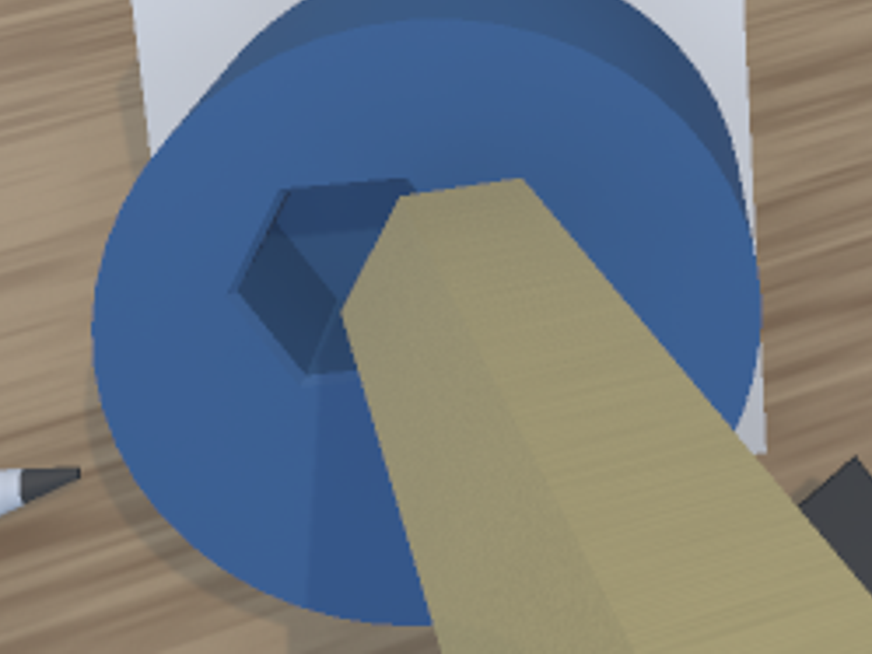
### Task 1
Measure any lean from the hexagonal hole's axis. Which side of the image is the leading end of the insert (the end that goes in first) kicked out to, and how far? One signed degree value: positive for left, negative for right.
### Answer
14°
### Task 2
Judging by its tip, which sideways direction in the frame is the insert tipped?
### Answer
Left
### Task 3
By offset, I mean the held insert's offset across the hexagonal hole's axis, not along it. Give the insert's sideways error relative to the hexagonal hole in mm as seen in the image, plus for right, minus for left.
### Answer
+14 mm
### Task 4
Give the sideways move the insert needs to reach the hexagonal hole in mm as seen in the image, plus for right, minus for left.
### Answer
-14 mm
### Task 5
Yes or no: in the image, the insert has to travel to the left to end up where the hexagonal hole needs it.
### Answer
Yes
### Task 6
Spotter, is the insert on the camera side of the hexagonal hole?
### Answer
Yes
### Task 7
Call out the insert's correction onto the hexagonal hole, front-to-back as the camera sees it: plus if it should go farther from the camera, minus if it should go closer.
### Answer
+9 mm
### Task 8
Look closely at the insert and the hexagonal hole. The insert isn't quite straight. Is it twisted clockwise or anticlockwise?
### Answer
clockwise
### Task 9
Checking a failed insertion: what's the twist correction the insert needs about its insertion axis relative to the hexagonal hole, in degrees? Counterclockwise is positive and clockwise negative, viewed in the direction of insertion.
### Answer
2°
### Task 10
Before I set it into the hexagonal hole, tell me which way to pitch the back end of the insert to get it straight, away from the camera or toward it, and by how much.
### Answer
Away from the camera by 12°
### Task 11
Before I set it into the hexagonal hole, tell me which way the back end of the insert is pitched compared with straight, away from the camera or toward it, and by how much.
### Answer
Toward the camera by 12°
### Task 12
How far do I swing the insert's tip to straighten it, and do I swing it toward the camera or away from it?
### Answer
12°, toward the camera
